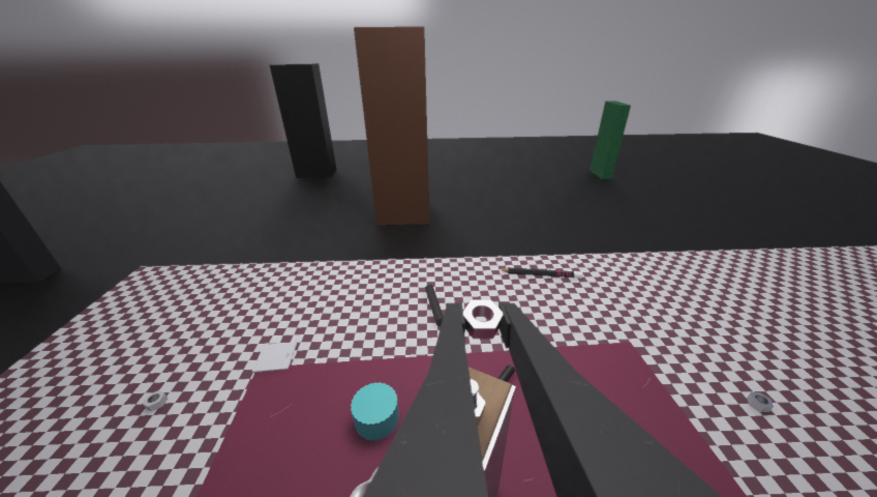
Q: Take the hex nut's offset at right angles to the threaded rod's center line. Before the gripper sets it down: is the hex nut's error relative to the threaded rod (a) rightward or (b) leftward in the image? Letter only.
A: a
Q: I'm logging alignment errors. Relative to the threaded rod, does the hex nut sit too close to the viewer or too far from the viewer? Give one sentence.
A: It sits too far from the viewer.
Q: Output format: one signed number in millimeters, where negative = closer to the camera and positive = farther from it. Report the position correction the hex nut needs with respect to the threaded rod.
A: -2.6
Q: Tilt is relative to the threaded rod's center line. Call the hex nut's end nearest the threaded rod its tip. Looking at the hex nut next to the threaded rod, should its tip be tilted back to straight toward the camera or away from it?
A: Its tip should be tilted back toward the camera.
